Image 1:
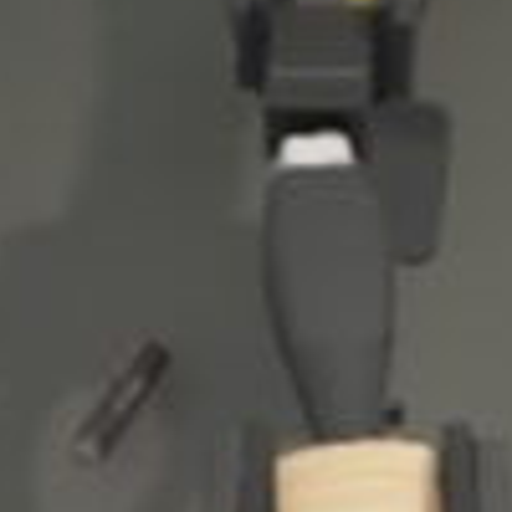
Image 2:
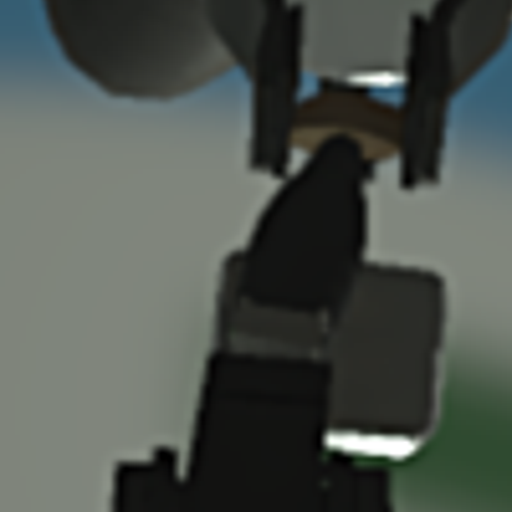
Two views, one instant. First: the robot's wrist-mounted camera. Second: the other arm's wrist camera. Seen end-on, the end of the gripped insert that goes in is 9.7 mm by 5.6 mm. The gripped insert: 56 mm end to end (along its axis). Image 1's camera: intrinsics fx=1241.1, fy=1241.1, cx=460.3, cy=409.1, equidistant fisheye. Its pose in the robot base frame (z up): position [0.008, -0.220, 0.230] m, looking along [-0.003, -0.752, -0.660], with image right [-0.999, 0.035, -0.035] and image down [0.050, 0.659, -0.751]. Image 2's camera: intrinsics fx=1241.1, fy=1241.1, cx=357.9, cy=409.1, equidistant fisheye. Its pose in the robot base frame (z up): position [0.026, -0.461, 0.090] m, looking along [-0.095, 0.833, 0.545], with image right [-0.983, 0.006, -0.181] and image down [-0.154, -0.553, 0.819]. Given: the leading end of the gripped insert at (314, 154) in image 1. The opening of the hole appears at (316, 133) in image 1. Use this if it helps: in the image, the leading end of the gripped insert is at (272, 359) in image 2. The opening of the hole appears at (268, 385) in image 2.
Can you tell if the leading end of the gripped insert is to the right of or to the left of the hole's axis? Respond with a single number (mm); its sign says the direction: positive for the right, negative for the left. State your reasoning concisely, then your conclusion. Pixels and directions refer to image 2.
Tip at (272, 359), hole at (268, 385)
Gap along the axis ≈ 4.1 mm
Pushed straight in, it lands at (268, 385)
Its miss has a component of 0.0 px to the left
Scale that way ≈ 9.64 px/mm
Offset = 0.0 / 9.64 = 0.0 mm
So: 0.0
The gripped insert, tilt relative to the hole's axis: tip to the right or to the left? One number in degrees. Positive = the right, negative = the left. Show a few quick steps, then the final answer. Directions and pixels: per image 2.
Tip at (272, 359)
50 mm back along its center line: (347, 128)
If it were straight, that would be at (304, 125)
The difference has a component of 42.8 px to the right
At about 7.26 px/mm, that's 42.8 / 7.26 = 5.9 mm
Its rear end leans asin(5.9 / 50) = 7° that way, so its tip points to the left
So: -7
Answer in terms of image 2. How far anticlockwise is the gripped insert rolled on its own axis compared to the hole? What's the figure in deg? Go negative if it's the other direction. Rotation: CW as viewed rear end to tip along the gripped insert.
-1
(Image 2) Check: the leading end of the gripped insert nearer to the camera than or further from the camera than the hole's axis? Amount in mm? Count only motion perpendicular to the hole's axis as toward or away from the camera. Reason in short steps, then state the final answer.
Tip at (272, 359), hole at (268, 385)
Gap along the axis ≈ 4.1 mm
Pushed straight in, it lands at (268, 385)
Its miss has a component of 0.0 px nearer to the camera
Scale that way ≈ 7.17 px/mm
Offset = 0.0 / 7.17 = 0.0 mm
So: 0.0 mm
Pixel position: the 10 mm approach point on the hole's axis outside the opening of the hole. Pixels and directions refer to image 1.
(312, 187)
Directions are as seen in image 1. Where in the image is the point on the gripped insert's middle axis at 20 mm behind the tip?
(328, 272)
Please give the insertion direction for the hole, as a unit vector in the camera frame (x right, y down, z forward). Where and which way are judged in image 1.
[-0.04, -0.77, 0.63]
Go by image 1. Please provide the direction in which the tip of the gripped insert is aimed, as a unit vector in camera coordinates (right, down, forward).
[-0.16, -0.77, 0.62]
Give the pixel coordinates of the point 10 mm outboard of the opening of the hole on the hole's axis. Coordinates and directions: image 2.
(277, 324)
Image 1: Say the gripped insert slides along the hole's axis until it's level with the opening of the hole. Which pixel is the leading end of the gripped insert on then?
(316, 133)
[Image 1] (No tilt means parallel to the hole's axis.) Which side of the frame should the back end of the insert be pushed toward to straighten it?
Left
